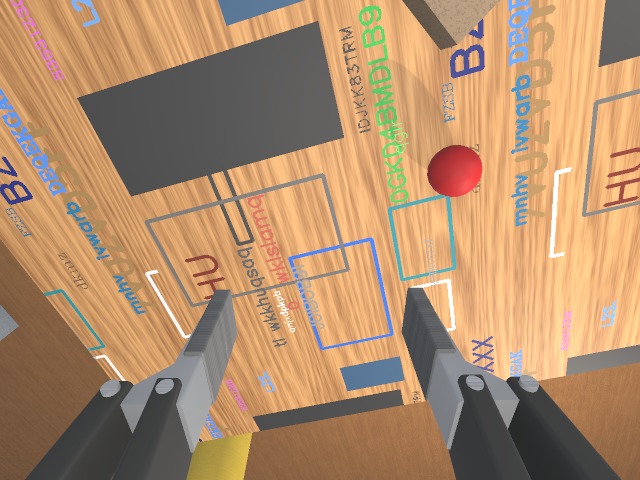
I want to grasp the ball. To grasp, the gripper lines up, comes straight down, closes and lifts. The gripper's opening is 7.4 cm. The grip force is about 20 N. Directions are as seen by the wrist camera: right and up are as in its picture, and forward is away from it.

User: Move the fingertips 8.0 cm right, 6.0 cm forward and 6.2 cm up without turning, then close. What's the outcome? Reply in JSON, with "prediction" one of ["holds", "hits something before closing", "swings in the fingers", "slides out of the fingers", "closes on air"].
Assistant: {"prediction": "slides out of the fingers"}

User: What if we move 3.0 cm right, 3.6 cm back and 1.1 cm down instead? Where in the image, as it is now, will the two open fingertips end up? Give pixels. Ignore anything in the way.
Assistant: (296, 372) and (526, 369)

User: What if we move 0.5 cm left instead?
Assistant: (222, 312) and (391, 310)
